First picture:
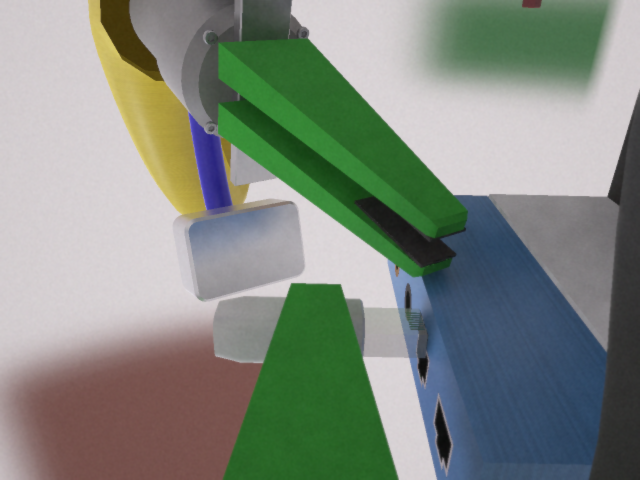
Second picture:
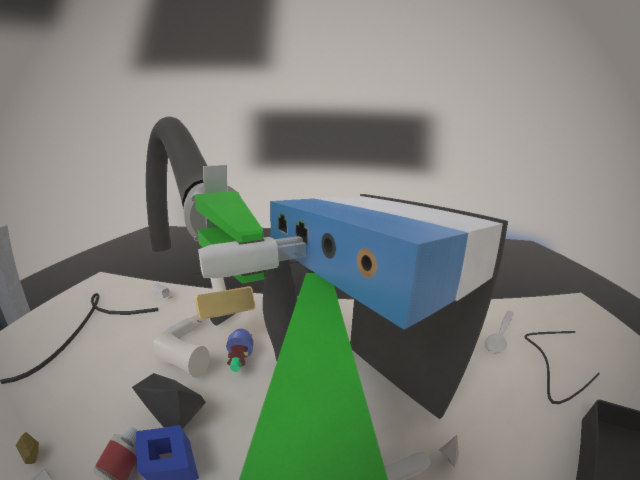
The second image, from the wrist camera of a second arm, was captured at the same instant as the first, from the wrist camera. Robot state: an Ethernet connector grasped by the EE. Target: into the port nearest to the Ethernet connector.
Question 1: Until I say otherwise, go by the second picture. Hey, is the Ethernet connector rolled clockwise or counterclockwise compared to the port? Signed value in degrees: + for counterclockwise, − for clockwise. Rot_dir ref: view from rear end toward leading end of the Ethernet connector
3

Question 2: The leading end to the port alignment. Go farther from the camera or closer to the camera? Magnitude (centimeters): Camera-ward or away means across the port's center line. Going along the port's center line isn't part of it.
closer, 0.2 cm

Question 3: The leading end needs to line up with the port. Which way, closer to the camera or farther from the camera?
closer

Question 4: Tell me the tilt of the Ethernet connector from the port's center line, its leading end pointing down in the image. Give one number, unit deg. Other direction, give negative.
0
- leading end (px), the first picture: x=422, y=332
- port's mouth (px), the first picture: x=422, y=356
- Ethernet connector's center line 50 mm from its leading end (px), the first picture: x=220, y=328
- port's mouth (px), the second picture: x=301, y=233
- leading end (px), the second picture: x=301, y=247
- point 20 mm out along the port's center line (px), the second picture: x=264, y=238
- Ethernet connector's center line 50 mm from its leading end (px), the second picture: x=201, y=263
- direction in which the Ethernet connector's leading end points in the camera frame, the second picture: [0.85, -0.14, 0.51]
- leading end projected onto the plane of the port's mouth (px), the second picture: x=302, y=247
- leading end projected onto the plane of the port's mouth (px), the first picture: x=425, y=332

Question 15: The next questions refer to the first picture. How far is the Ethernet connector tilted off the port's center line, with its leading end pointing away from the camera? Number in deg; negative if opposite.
0
